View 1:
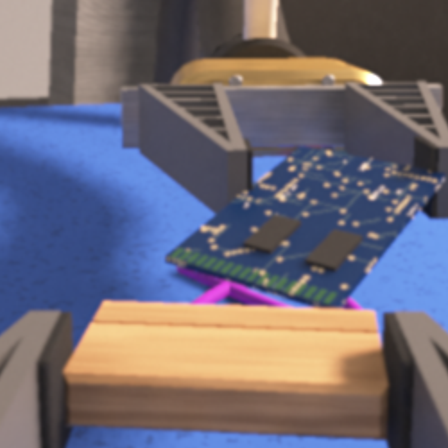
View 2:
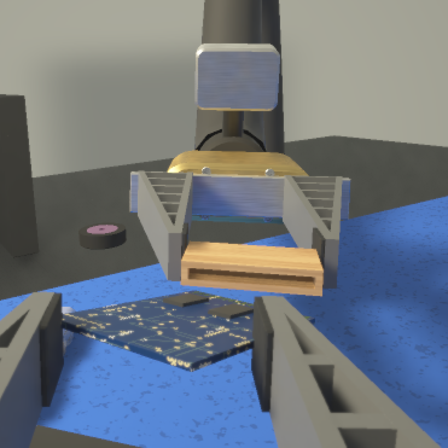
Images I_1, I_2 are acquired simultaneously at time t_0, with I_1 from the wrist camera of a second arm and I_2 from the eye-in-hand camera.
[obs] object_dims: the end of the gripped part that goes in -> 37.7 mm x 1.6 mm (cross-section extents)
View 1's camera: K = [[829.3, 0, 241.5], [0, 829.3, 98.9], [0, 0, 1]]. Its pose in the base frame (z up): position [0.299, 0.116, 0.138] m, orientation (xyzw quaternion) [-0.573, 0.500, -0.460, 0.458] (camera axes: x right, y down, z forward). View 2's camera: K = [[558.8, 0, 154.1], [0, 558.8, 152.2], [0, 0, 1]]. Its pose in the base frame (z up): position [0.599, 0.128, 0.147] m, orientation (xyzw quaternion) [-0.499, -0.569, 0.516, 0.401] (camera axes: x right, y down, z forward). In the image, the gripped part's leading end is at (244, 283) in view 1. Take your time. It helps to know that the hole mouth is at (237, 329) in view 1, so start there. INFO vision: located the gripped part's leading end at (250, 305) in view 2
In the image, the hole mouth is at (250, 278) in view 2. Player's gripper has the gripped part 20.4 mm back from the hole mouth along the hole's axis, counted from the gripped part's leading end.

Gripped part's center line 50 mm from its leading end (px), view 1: (355, 175)
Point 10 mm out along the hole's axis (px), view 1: (242, 303)
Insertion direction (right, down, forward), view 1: [-0.08, 0.18, -0.98]
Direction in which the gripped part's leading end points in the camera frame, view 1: [-0.53, 0.34, -0.78]
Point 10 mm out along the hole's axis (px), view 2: (249, 289)
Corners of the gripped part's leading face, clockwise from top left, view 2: (195, 290), (315, 317), (315, 324), (194, 295)
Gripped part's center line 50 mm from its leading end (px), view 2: (139, 334)
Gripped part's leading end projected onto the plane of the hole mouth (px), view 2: (251, 280)
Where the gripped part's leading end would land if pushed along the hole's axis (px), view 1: (234, 334)

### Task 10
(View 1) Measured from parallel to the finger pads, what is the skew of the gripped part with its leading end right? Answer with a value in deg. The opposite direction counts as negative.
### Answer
-35.8

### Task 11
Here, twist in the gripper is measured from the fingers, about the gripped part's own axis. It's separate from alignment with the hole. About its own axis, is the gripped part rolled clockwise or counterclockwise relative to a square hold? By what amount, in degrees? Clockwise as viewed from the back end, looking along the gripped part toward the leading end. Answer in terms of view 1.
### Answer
Clockwise, 5.6°

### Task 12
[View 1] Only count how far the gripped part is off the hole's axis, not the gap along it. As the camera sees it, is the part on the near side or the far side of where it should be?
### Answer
the far side

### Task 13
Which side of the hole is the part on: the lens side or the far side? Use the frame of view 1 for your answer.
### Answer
the far side

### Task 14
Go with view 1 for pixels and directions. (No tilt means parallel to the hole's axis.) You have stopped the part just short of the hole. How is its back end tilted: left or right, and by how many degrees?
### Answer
Right, 24.7°

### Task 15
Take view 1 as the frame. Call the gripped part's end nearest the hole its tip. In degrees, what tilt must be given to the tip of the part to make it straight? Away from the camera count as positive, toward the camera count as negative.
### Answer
-16.8°

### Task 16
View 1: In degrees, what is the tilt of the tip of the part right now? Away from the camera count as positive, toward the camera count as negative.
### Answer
+16.8°
